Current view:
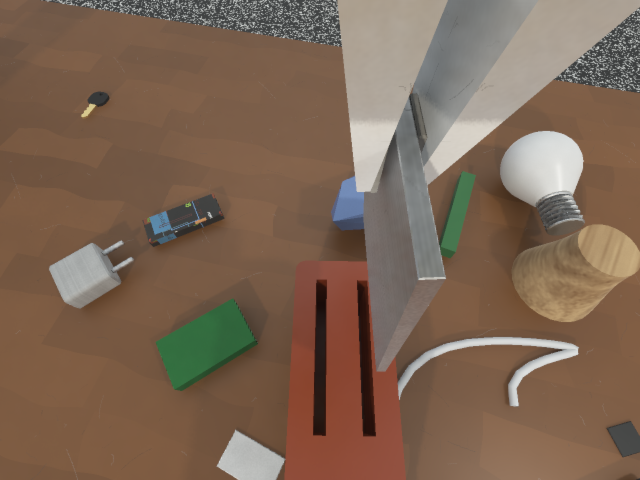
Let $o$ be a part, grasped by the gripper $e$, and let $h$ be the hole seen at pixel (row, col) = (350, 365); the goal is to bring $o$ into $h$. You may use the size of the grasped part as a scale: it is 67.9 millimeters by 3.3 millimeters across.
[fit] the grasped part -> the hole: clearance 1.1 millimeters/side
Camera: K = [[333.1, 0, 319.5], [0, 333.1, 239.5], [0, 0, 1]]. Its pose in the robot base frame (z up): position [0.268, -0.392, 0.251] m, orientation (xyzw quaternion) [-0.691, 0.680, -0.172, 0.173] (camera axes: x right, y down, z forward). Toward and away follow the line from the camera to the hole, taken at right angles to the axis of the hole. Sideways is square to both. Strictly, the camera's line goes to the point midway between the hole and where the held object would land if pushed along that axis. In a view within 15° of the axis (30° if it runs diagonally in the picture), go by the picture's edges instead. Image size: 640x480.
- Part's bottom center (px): (373,285)
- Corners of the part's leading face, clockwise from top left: (363,216), (370,216), (385,371), (376,371)
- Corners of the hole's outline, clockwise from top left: (356,280), (367,280), (375,436), (362,436)
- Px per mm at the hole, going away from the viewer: 2.1
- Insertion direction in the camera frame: [0.00, 0.47, 0.88]
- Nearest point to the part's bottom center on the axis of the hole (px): (375,335)

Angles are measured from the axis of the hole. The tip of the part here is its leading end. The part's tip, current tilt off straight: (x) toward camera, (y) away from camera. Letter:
y

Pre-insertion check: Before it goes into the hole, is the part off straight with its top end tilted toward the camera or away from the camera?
Its top end is tilted 3.0° toward the camera.

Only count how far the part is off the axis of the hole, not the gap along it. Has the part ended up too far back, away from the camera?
Yes

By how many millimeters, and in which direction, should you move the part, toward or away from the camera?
19 mm toward the camera

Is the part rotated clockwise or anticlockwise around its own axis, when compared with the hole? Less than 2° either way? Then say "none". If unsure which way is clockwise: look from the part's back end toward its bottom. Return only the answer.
none

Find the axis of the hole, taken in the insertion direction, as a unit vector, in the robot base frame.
[0.00, 0.00, -1.00]

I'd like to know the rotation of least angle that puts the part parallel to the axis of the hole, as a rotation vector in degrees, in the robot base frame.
[6, 0, 0]

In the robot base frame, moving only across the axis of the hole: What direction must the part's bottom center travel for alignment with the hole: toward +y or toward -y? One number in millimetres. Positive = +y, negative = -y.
0

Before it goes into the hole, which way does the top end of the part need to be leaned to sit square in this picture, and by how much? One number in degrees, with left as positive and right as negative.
-4.7°

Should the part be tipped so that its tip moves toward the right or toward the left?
Its tip should move toward the left.

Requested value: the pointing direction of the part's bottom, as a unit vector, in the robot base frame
[0.01, -0.10, -1.00]
